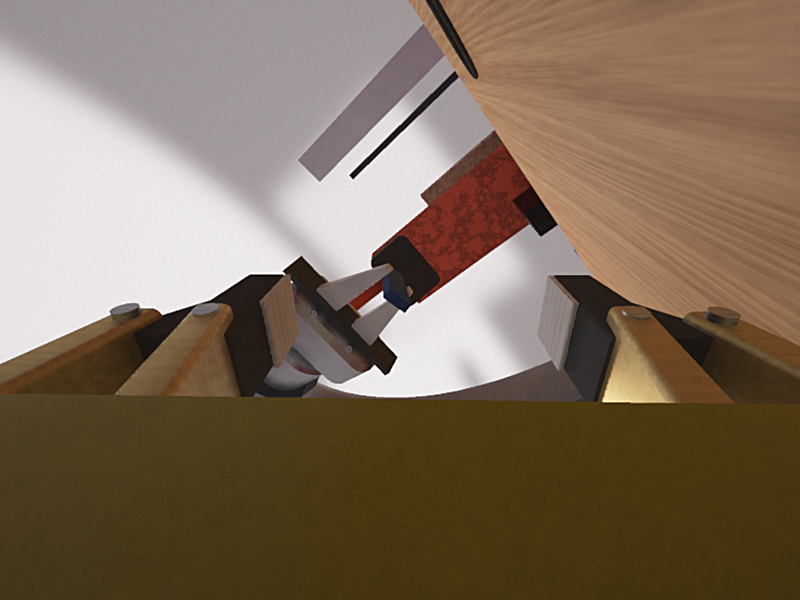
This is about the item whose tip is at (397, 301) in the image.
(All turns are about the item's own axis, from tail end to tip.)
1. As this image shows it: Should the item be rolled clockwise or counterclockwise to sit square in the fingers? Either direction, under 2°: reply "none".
clockwise

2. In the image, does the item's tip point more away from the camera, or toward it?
toward

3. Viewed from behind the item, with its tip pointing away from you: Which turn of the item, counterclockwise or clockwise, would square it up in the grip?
counterclockwise

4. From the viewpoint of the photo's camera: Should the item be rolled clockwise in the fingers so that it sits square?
yes
